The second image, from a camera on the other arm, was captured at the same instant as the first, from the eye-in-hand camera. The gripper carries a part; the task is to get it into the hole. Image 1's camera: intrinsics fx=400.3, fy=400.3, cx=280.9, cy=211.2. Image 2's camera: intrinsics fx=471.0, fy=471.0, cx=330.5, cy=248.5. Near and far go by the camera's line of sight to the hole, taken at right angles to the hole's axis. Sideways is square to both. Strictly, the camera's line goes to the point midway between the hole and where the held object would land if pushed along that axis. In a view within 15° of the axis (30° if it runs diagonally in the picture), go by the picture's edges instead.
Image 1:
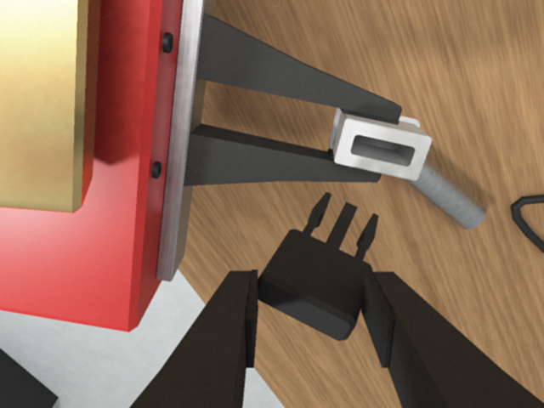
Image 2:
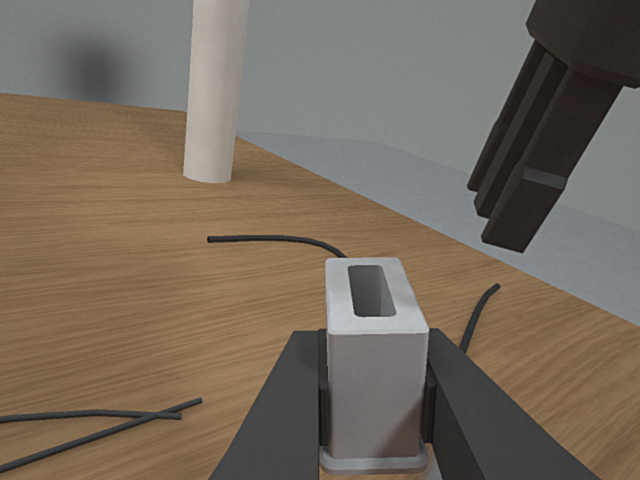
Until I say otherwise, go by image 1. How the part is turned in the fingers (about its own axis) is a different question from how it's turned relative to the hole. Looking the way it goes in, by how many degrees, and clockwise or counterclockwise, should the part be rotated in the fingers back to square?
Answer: It should be rotated 15° counterclockwise back to square.
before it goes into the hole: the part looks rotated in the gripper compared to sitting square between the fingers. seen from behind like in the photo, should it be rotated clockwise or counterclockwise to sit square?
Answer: counterclockwise
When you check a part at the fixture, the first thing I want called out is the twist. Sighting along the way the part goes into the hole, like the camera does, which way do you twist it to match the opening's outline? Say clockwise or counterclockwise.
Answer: counterclockwise
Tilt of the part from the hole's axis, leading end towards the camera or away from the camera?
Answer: Towards
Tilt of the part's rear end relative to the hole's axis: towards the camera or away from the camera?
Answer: Away
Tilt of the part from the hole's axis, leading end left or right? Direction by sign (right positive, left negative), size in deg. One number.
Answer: 20
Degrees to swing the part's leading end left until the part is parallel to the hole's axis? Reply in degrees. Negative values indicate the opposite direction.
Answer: 20
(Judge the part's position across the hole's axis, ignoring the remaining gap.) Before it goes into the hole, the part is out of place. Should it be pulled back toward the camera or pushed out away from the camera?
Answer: Pulled back
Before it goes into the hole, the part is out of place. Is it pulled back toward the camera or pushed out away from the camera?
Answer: Pushed out
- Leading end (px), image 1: [348, 210]
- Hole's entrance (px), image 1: [382, 150]
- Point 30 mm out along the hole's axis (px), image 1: [401, 182]
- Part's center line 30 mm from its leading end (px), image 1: [316, 280]
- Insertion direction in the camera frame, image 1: [0.09, -0.38, 0.92]
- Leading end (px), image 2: [492, 215]
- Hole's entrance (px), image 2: [369, 288]
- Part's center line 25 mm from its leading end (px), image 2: [595, 19]
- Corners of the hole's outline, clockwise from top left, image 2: [346, 265], [381, 264], [398, 316], [354, 317]
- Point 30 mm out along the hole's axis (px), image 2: [375, 88]
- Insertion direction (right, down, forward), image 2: [0.00, 0.93, 0.37]
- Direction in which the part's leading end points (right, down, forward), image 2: [-0.24, 0.79, 0.57]
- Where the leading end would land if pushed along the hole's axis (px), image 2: [480, 307]
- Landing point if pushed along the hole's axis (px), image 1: [346, 193]
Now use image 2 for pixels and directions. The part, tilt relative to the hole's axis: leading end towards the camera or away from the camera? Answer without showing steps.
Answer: Away
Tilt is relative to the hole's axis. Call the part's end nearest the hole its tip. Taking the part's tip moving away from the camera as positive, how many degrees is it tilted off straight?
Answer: 11°
